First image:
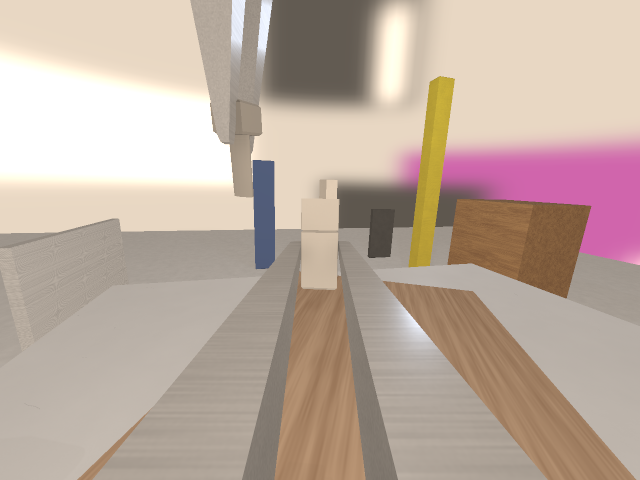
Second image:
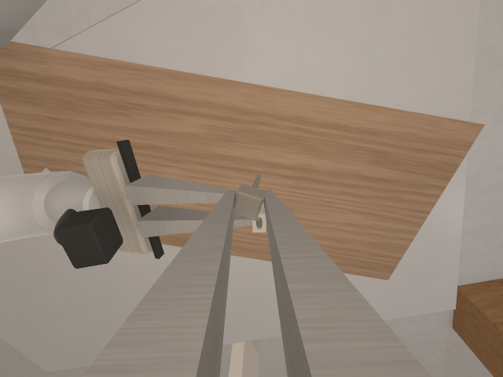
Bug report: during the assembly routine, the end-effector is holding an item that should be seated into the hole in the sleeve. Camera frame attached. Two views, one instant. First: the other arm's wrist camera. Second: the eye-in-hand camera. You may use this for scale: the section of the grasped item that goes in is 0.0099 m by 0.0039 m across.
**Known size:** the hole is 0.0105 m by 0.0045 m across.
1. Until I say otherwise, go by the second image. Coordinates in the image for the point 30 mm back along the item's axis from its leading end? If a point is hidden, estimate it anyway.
[249, 200]

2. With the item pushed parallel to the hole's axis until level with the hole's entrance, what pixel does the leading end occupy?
[257, 180]

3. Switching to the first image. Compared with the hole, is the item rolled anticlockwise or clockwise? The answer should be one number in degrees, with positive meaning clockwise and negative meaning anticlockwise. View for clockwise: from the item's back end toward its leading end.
16

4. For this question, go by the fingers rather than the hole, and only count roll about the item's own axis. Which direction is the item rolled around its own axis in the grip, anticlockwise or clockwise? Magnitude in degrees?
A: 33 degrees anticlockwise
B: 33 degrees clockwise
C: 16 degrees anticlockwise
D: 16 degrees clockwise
D

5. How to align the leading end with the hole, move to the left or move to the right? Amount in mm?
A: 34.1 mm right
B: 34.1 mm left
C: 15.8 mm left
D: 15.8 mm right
A

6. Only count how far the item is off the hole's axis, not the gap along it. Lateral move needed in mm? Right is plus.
34.1 mm

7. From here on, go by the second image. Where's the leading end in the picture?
[257, 180]

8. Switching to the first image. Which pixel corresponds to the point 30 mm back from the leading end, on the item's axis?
[237, 122]

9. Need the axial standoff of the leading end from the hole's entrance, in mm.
0.6 mm

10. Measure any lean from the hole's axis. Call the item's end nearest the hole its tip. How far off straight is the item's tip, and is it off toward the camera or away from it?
11°, away from the camera

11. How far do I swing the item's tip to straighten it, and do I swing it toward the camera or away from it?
11°, toward the camera

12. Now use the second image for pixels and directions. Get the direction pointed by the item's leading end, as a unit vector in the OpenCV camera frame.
[0.18, -0.40, 0.90]

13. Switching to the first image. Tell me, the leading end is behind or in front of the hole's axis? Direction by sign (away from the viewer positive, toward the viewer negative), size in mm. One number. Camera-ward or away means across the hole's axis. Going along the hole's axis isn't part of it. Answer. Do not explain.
6.2

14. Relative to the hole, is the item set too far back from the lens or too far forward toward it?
Too far back from the lens, 6.2 mm.

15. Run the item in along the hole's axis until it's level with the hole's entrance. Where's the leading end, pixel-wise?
[244, 197]

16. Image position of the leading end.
[244, 196]

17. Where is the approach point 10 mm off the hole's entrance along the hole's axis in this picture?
[321, 175]

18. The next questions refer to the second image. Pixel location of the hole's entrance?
[259, 223]

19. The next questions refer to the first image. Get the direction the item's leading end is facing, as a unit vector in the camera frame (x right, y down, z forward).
[-0.02, 0.94, 0.34]

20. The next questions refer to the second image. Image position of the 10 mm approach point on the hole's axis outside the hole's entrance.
[260, 231]

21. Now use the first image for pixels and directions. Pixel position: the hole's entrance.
[320, 198]

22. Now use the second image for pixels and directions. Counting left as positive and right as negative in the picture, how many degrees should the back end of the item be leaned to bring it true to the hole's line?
-11°

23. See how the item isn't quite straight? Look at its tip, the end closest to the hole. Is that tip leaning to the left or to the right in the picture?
Right
